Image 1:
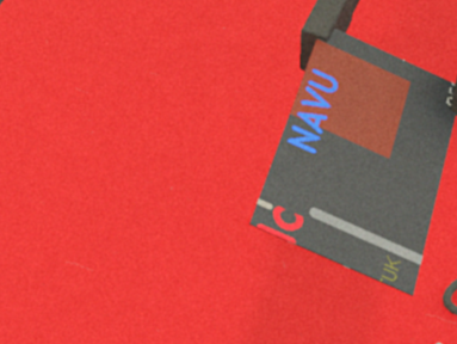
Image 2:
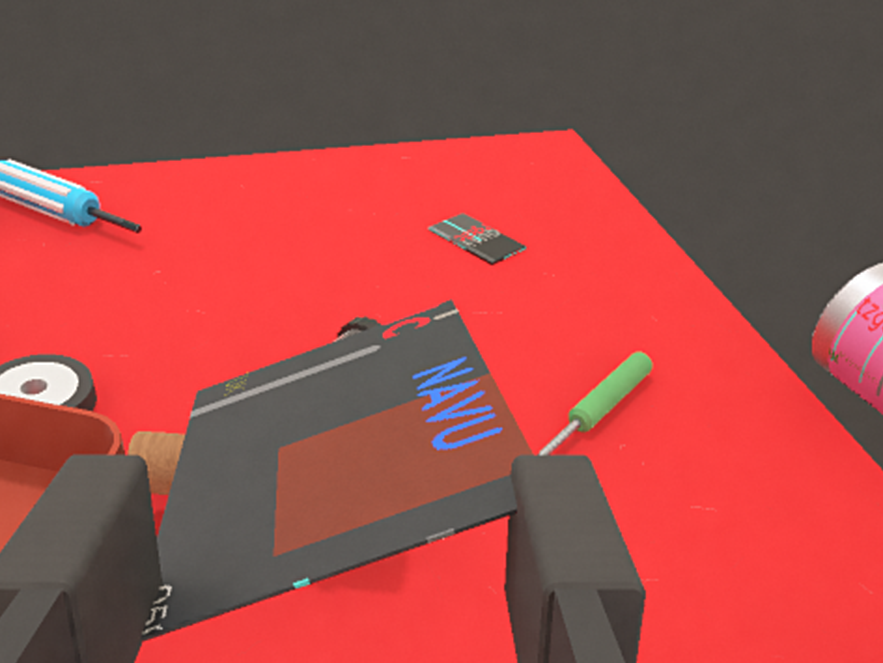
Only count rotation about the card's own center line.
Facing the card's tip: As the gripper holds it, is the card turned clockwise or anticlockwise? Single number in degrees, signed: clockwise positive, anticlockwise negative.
19
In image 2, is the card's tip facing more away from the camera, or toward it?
Away
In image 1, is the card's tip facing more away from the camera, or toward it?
Toward
